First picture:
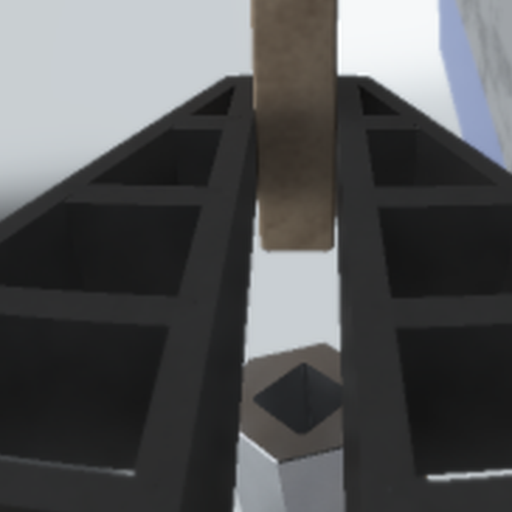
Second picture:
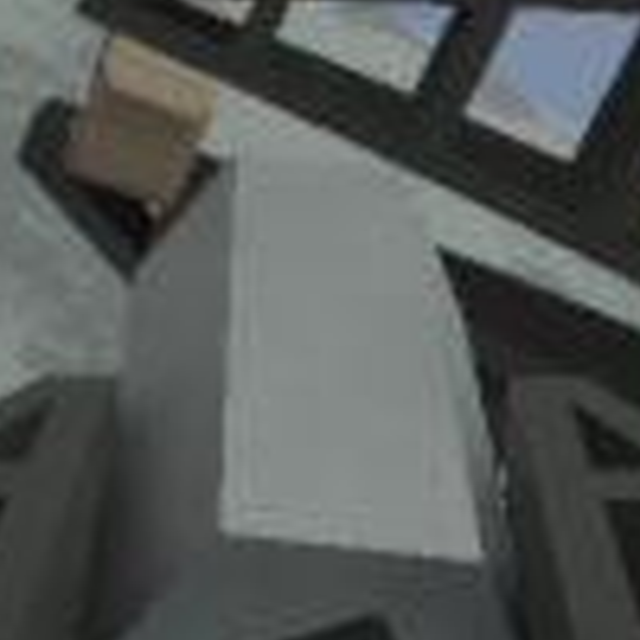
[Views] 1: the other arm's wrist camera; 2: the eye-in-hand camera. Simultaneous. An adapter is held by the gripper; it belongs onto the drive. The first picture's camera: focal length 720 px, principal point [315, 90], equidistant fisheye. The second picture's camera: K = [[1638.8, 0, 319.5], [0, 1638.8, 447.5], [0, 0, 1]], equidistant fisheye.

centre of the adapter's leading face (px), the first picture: [302, 397]
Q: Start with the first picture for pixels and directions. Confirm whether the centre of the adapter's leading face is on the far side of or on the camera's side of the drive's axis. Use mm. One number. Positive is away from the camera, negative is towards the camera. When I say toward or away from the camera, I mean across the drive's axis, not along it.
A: -13
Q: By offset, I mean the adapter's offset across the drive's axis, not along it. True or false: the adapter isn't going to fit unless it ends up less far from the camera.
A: False
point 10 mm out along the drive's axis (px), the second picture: [128, 181]
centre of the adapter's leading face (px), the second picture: [299, 291]
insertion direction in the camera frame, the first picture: [0.00, -0.92, -0.40]
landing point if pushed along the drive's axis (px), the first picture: [301, 301]
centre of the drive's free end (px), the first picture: [298, 236]
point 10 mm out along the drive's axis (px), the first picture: [299, 294]
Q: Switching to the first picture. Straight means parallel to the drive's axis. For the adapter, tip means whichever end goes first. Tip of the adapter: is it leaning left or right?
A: Left.
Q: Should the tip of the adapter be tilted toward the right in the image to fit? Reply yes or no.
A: yes
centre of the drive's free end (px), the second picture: [136, 141]
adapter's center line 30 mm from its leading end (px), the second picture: [309, 538]
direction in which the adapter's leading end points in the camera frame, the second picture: [-0.03, -0.52, 0.85]
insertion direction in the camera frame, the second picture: [-0.05, -0.46, 0.89]
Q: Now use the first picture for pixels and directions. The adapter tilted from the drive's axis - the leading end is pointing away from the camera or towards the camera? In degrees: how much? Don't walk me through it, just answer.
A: away, 0.9°
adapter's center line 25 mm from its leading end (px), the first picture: [316, 502]
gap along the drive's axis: 17 mm
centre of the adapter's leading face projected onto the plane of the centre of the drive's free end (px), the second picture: [291, 211]
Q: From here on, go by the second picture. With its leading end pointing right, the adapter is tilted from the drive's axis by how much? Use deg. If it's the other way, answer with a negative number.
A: 0.7
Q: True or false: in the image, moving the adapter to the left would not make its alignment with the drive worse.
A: True
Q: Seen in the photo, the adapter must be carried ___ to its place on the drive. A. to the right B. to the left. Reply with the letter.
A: B
